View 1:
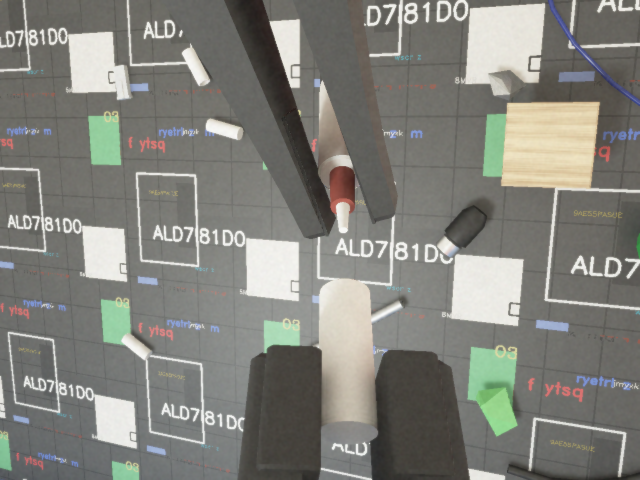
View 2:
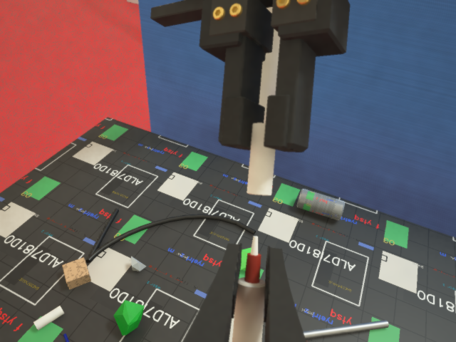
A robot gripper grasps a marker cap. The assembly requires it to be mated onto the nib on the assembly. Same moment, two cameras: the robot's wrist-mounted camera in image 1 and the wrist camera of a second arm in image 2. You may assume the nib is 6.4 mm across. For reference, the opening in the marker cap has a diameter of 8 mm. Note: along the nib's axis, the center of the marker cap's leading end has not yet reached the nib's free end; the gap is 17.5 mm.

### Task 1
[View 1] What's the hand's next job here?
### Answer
It's lined up and straight, so slide it straight on.
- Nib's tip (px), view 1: [343, 230]
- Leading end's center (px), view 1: [344, 292]
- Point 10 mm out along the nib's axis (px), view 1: [344, 264]
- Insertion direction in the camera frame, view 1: [0.01, -0.75, 0.66]
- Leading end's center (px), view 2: [259, 194]
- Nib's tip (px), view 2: [255, 236]
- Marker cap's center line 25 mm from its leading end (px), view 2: [264, 134]
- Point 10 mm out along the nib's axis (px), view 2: [257, 212]
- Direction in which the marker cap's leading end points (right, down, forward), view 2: [-0.09, 1.00, 0.00]
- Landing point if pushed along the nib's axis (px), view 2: [255, 236]
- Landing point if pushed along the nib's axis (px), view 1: [343, 229]
